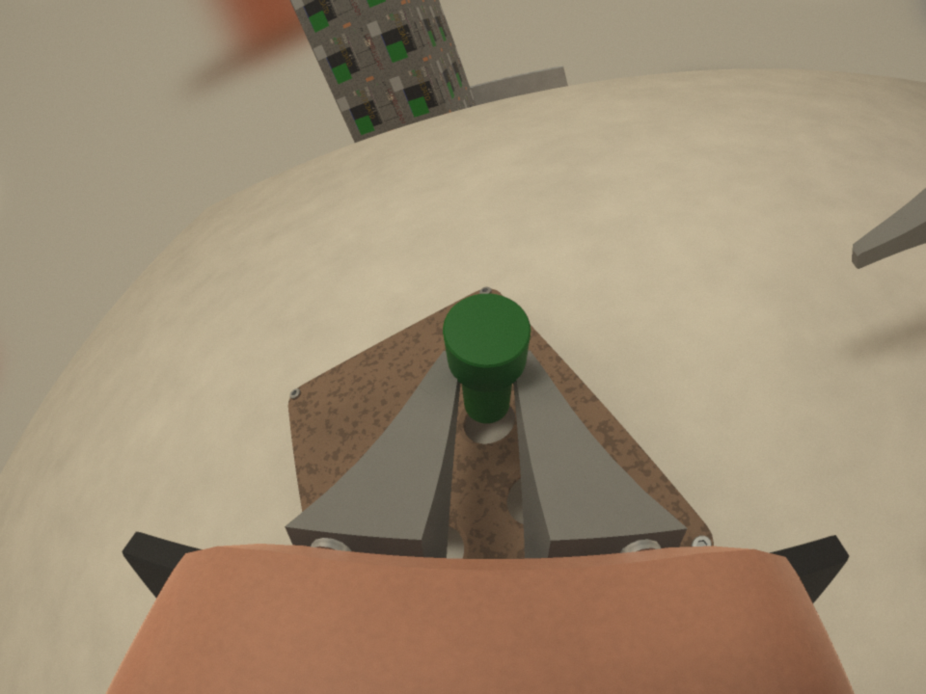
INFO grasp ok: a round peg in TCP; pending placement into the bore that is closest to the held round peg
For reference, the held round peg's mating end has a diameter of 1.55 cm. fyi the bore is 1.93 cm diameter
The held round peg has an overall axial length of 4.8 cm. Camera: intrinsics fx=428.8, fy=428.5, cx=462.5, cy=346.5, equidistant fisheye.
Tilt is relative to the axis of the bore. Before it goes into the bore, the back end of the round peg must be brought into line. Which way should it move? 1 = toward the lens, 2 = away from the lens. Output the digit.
2

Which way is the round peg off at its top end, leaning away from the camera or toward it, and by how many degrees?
Toward the camera, 20°

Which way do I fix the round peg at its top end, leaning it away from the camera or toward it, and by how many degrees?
Away from the camera, 20°

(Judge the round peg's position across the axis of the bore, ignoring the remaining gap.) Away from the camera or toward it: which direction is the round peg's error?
Toward the camera.

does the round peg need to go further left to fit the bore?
yes

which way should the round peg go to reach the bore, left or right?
left

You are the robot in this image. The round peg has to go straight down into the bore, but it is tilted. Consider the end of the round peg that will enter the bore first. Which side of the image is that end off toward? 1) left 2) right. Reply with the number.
1

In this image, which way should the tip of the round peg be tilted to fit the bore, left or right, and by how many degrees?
Right, 9 degrees

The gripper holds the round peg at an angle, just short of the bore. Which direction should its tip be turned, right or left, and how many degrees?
Right, 9 degrees
